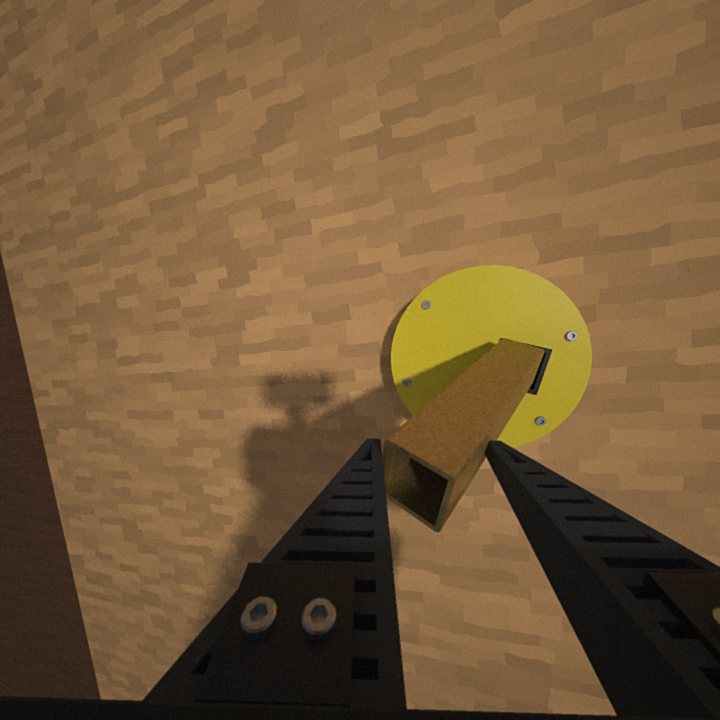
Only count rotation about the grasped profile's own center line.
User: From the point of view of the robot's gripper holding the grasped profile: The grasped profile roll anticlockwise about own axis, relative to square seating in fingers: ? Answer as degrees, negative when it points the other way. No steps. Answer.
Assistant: -6
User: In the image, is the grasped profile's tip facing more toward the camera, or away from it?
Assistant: Away
